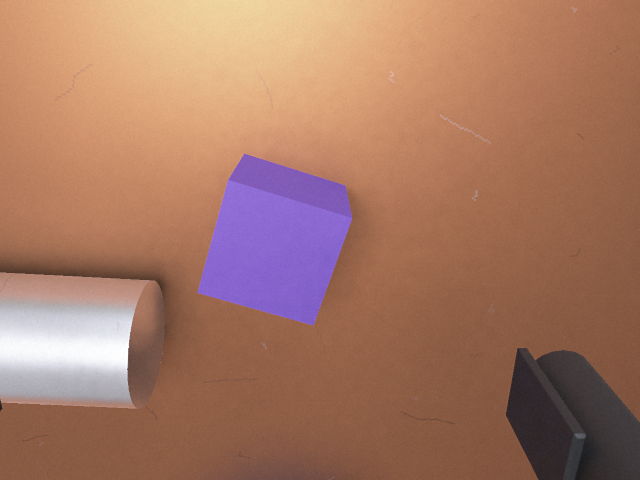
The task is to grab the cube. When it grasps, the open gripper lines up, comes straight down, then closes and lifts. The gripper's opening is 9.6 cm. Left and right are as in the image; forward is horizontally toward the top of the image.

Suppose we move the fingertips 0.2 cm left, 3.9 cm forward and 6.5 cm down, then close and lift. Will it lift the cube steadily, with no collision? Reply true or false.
false

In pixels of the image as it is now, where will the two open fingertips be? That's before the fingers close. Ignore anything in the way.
[91, 113] and [441, 121]

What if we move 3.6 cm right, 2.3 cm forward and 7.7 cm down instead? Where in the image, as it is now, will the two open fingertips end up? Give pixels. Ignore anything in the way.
[238, 162] and [550, 168]

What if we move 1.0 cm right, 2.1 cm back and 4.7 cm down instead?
[141, 339] and [480, 344]
